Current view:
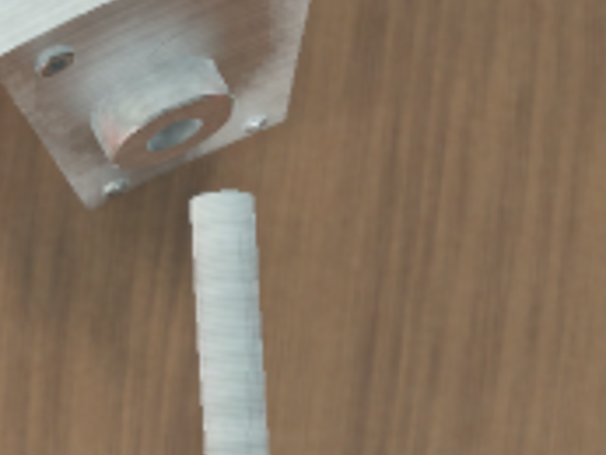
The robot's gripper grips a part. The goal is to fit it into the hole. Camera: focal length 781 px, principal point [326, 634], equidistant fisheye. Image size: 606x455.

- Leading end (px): [222, 199]
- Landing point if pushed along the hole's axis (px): [172, 107]
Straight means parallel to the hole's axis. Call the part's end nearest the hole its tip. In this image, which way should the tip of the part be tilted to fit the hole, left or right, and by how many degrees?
Left, 23 degrees
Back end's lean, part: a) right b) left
b
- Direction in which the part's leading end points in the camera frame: [-0.05, -0.96, -0.29]
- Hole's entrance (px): [174, 134]
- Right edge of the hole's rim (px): [201, 121]
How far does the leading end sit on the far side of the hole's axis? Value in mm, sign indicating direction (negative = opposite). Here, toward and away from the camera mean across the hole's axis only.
-8
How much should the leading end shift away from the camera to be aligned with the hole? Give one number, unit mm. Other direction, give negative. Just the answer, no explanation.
+8
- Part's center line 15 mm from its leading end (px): [229, 330]
